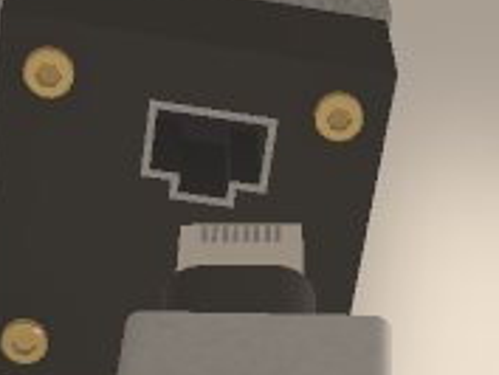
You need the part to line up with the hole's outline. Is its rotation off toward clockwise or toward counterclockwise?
It's off toward counterclockwise.

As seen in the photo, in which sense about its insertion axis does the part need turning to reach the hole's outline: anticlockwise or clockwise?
clockwise

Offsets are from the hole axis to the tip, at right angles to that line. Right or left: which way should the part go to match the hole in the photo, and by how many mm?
Left, 3.5 mm

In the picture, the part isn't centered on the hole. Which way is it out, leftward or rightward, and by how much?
Rightward, 3.5 mm
